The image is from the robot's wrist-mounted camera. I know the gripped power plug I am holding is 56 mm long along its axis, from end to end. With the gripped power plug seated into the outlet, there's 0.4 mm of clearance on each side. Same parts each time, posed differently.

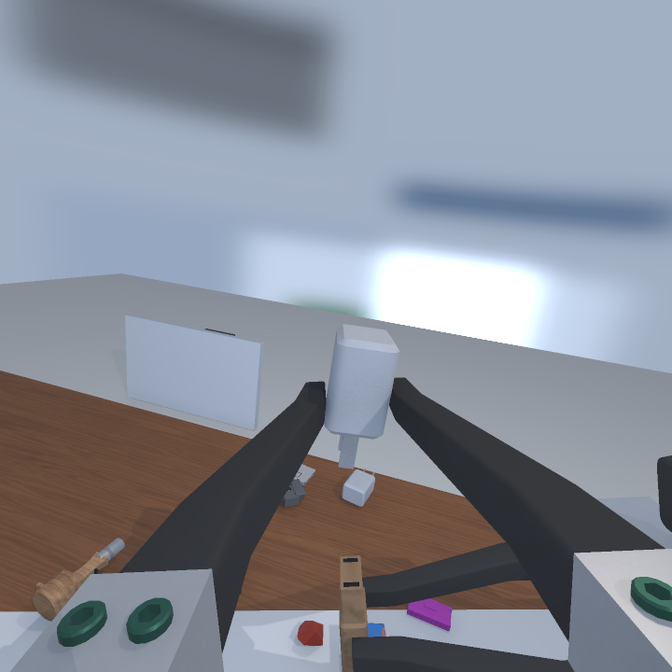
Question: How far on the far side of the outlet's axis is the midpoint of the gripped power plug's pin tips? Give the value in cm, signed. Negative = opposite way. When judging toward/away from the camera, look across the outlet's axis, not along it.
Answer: +0.43
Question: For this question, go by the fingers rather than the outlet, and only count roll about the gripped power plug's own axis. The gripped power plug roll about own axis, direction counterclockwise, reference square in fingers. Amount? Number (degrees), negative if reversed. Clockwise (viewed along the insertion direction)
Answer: 0
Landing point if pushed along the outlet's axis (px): [350, 563]
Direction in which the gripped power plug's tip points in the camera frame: [-0.15, 0.96, 0.24]

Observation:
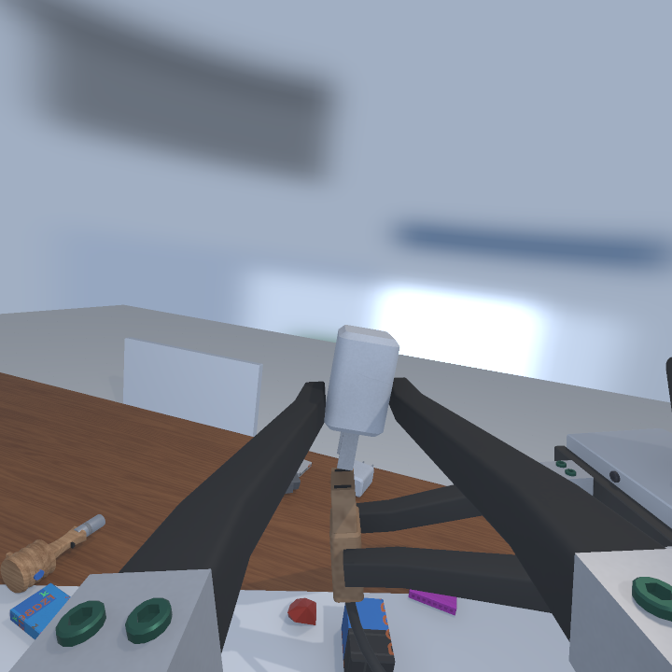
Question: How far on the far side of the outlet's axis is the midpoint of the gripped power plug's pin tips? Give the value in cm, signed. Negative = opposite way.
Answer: +0.15
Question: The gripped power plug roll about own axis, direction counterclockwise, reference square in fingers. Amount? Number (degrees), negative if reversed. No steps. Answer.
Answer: 0
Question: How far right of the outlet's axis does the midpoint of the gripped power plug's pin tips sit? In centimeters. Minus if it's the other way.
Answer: +0.11
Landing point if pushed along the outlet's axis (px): [345, 476]
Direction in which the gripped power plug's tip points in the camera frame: [-0.17, 0.98, 0.14]
